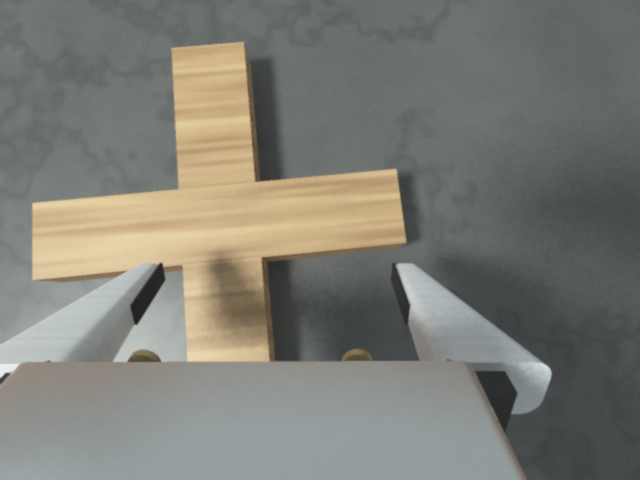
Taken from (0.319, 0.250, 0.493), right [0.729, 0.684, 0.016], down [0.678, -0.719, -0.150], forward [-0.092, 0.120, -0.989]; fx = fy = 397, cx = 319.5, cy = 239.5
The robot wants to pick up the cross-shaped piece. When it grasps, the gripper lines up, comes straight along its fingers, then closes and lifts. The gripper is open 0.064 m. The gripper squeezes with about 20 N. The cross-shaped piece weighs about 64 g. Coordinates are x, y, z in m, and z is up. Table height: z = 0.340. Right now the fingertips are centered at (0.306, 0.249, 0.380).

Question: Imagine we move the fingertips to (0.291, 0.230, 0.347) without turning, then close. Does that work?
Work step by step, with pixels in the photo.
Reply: Open fingertips: (131, 287) and (308, 287)
Their height above the table: 0.007 m
Way in: clear.
The fingers overlap it by 0.014 m from their tips.
Width at the pads: 0.027 m
Once gripped, the pads press on it head-on.
Weight: about 64 g
Center of mass: (224, 227)
The pads can hold that.
Answer: Yes.
